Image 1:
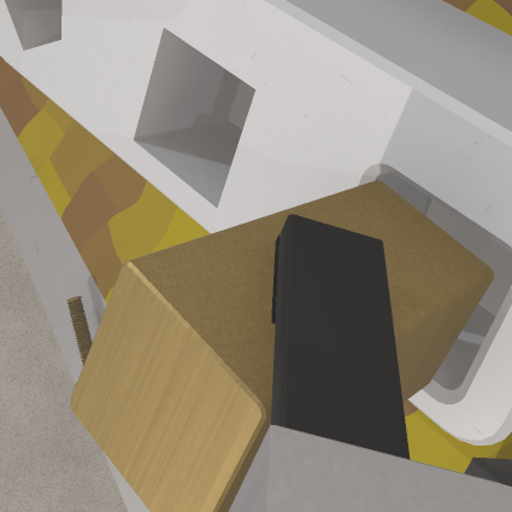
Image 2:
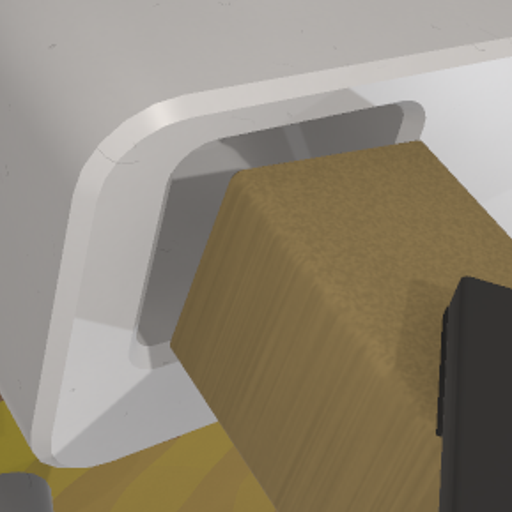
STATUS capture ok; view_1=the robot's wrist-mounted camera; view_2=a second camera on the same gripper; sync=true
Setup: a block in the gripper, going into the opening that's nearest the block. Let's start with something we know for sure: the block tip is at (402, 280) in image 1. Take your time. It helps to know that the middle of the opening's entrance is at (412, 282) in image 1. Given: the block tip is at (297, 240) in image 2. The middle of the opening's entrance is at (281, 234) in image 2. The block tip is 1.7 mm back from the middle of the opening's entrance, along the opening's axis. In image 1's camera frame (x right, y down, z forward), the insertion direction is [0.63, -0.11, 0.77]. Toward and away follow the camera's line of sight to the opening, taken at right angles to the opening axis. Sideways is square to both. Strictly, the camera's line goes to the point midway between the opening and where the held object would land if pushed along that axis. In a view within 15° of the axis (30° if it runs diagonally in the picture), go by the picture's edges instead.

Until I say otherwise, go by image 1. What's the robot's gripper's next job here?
Twist the block 4.3° counterclockwise, as seen from its rear end. Then slide it straight in.
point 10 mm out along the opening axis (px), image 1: (384, 298)
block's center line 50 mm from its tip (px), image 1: (225, 372)
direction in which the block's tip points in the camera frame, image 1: [0.62, -0.08, 0.78]
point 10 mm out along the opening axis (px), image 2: (324, 288)
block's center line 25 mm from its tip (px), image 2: (412, 388)
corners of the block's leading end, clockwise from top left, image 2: (233, 171), (421, 139), (349, 296), (168, 346)
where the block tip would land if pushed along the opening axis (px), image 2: (290, 232)
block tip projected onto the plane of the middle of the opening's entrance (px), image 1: (406, 278)
